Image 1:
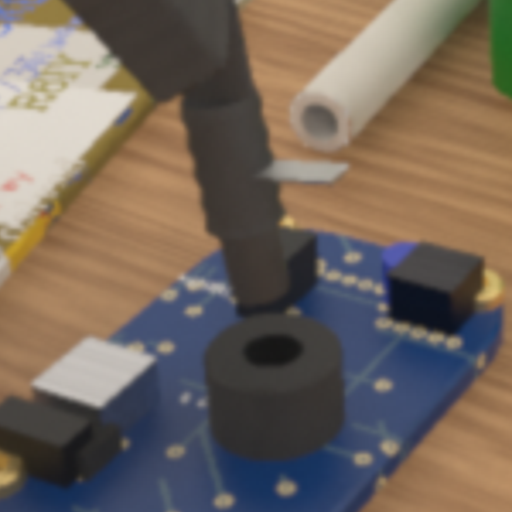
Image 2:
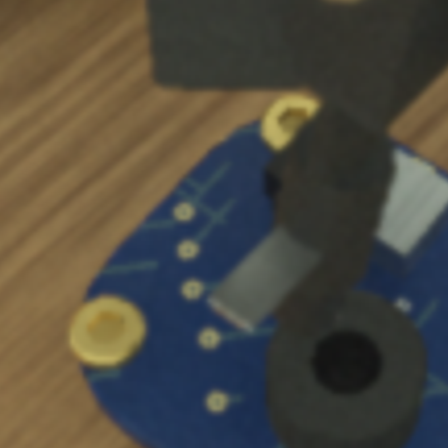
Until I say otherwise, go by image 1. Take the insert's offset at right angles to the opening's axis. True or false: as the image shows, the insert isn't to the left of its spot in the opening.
False
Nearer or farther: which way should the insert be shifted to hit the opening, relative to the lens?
Farther
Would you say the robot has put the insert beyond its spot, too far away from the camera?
No
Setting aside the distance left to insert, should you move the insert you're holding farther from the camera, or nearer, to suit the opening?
Farther
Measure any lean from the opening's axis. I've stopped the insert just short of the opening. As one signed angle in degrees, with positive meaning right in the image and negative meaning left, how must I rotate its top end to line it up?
7°
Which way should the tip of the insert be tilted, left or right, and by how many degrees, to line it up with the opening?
Left, 7 degrees
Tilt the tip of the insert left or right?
Left
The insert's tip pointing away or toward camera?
toward
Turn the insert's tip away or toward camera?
away
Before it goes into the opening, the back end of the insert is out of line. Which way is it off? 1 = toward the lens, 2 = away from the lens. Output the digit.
2
